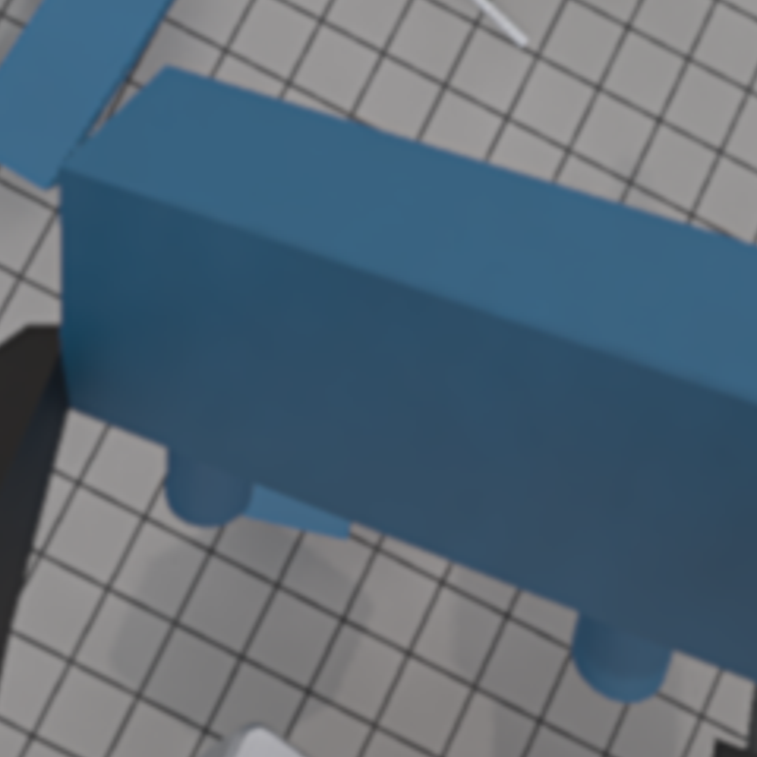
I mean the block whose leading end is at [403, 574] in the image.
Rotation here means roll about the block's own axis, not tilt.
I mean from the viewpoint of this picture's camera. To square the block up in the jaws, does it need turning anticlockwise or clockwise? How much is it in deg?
Anticlockwise, 19°
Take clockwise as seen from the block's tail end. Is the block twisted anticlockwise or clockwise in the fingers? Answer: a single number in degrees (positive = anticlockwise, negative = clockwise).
-19
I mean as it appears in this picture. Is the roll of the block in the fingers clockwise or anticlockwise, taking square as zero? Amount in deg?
Clockwise, 19°
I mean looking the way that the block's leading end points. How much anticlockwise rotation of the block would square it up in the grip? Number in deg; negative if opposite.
19
